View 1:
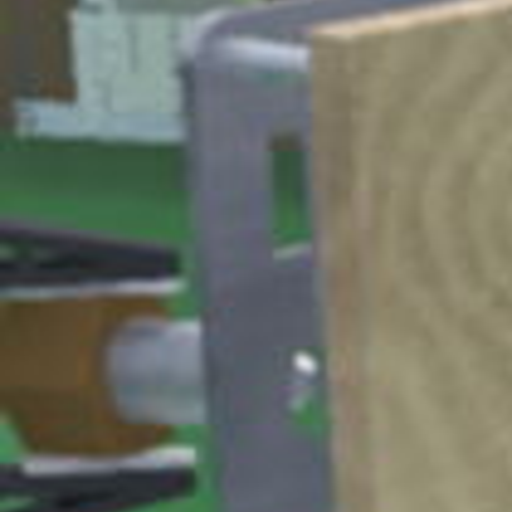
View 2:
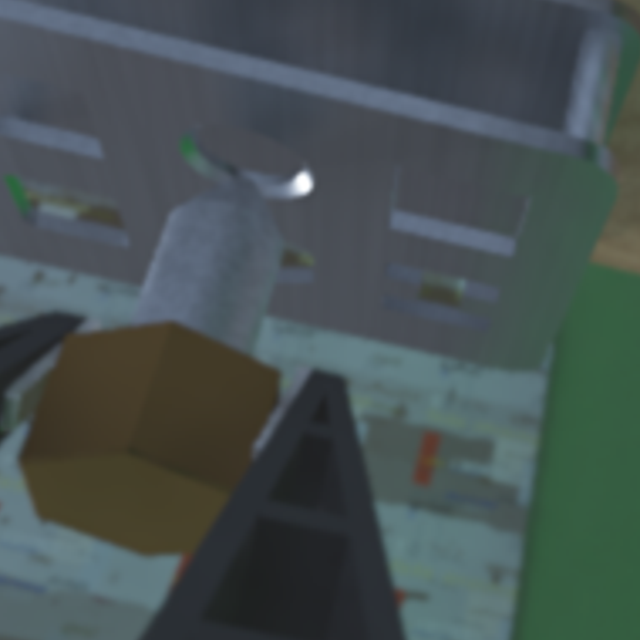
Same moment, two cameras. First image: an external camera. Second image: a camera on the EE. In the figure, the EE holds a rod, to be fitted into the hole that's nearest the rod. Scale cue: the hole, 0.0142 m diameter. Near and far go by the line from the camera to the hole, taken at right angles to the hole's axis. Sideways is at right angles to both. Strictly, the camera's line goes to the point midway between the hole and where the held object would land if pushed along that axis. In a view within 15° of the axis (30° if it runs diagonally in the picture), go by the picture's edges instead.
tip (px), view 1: [315, 380]
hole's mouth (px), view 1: [314, 384]
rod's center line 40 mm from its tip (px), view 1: [69, 366]
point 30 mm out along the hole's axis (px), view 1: [154, 353]
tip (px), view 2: [243, 184]
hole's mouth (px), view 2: [245, 163]
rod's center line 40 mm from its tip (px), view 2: [149, 472]
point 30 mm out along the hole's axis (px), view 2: [166, 385]
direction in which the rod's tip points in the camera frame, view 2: [0.08, -0.77, 0.64]
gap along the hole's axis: 0.0019 m
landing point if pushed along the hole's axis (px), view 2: [247, 171]
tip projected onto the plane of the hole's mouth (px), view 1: [325, 382]

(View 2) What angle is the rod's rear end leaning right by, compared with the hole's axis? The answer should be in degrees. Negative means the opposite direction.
1

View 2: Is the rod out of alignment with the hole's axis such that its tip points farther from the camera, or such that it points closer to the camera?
farther

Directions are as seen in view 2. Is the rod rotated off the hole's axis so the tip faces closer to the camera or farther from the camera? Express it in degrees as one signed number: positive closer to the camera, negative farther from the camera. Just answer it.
-11

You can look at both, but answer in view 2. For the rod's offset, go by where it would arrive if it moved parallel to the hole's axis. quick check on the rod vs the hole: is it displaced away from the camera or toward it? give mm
away from the camera, 2.0 mm
